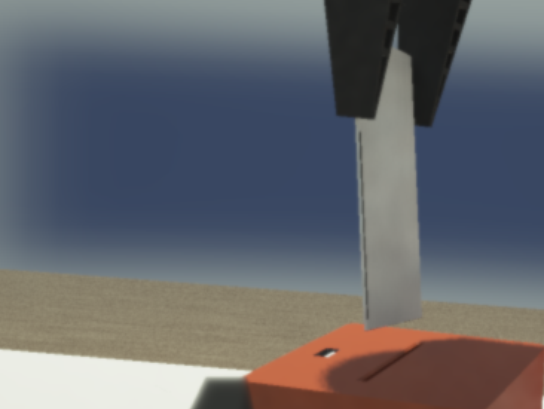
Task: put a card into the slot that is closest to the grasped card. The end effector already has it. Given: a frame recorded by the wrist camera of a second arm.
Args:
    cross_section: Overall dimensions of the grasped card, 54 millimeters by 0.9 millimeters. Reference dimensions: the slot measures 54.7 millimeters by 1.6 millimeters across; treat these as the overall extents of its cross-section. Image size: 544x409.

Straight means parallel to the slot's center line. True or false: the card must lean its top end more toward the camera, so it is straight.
True
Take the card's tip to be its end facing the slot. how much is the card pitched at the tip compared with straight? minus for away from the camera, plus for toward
+7.7°
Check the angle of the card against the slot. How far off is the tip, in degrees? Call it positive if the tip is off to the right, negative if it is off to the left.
+5.2°
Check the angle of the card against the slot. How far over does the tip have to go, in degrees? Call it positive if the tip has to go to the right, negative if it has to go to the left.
-5.2°
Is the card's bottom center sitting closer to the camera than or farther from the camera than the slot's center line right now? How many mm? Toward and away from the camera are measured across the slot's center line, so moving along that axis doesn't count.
Farther, 6.0 mm
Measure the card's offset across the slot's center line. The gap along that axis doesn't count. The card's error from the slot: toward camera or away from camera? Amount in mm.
Away from camera, 6.0 mm.
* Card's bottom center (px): [395, 324]
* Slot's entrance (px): [393, 360]
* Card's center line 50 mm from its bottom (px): [388, 159]
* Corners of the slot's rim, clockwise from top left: [360, 379], [416, 343], [421, 343], [365, 380]
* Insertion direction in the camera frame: [-0.05, 0.99, 0.09]
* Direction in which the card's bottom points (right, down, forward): [0.04, 1.00, -0.04]
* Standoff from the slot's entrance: 9.8 mm
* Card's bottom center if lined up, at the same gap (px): [394, 328]
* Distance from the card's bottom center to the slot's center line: 6.0 mm
